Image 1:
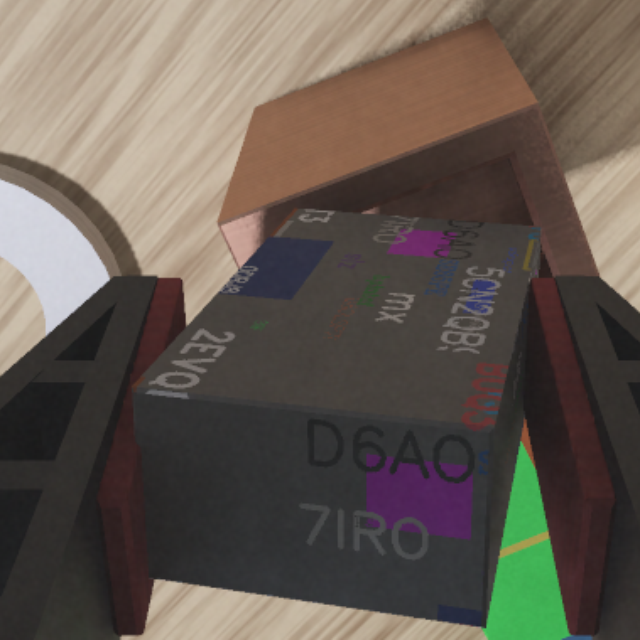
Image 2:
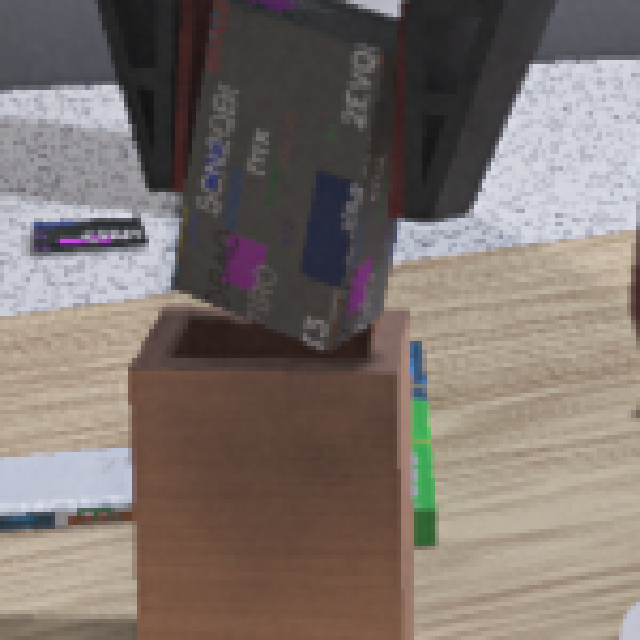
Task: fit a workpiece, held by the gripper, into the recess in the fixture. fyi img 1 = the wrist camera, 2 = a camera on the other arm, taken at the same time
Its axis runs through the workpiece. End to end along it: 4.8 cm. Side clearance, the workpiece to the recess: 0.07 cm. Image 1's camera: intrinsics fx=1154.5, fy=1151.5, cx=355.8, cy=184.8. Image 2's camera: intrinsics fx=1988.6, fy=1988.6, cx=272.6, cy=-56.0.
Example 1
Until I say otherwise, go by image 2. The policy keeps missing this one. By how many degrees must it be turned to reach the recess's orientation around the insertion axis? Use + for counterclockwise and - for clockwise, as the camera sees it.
22°
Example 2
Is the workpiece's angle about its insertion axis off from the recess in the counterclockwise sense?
No.
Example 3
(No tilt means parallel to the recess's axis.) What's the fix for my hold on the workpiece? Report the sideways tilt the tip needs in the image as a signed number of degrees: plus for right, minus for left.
10°
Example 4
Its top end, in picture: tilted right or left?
right
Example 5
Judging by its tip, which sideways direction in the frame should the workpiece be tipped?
Right
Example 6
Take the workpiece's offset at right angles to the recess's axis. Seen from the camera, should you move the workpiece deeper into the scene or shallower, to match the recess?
Deeper
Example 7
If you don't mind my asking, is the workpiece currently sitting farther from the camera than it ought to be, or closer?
closer
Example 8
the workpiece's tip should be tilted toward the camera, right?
yes
